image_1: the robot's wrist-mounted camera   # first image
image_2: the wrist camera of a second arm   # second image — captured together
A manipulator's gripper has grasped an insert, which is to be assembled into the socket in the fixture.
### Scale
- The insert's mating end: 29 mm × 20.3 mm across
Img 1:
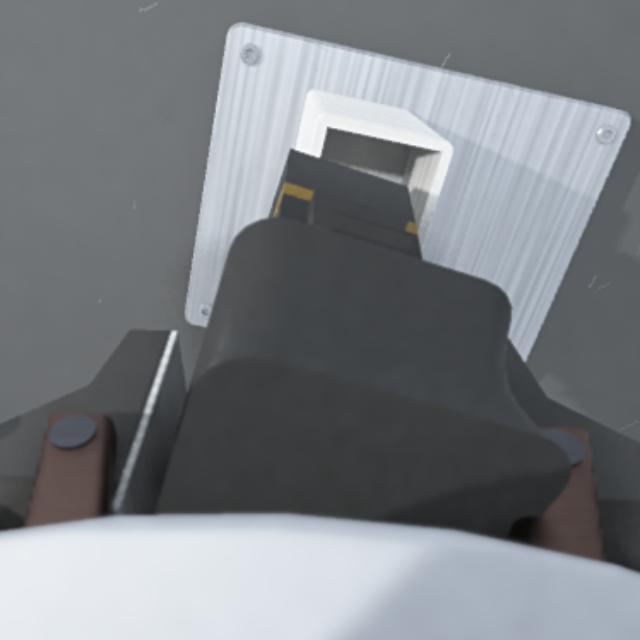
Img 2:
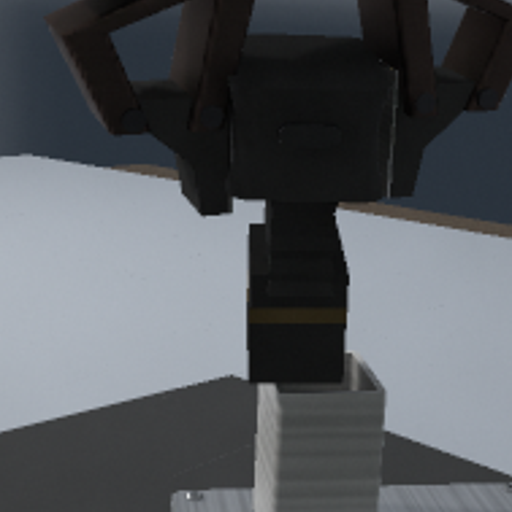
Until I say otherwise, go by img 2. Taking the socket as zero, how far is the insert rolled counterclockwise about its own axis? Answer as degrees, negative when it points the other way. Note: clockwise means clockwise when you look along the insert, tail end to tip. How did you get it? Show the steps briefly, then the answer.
Across its tip, its midline runs from x=249, y=354 to x=334, y=355
Matched to the socket, that would run from x=249, y=356 to x=334, y=353
So it's rolled about 5° clockwise
Answer: -5
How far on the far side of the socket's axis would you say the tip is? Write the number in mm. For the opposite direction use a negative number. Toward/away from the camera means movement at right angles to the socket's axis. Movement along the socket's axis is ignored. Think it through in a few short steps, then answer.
Img 2: tip at x=292, y=354, socket at x=320, y=370
Img 1: tip at x=320, y=239, socket at x=363, y=221
Let g be the gap along the axis, d the offset away from img 2's camera, and s the offset to the right in img 2
s ≈ -6.7 mm
In img 2 it looks 3.2 mm out along the axis: 0.95 g + 0.3 d = 3.2
In img 1 it looks -8.0 mm across the axis (right is positive): 0.74 d + 0.67 s = -8.0
Solving: g = 4.9 mm, d = -4.7 mm
Answer: -4.7
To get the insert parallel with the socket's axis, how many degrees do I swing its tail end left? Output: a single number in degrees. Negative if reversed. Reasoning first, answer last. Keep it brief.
Tip at x=292, y=354
50 mm back along its center line: x=301, y=143
If it were straight, that would be at x=304, y=135
The difference has a component of 2.2 px left
At about 4.68 px/mm, that's 2.2 / 4.68 = 0.5 mm
Its tail end leans asin(0.5 / 50) = 1° that way, so its tip points right
Answer: -1
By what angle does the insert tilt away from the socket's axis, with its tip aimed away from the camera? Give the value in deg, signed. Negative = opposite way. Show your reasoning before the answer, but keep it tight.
If it were straight, the insert would be seen about 73° from end-on
It's seen about 62° from end-on
Its tail end leans 73 - 62 = 11° towards the camera, so its tip points away from the camera
Answer: +11
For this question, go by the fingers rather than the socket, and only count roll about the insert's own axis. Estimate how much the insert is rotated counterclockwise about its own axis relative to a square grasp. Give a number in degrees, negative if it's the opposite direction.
-18
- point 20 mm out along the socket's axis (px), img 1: x=378, y=258
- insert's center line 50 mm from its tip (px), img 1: x=311, y=441
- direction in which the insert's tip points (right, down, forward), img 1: [0.07, -0.62, 0.78]
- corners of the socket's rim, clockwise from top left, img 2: x=268, y=352, x=351, y=352, x=378, y=390, x=285, y=391
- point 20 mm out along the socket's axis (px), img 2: x=325, y=286
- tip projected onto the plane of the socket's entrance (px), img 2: x=291, y=375
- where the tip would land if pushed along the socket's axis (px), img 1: x=319, y=230
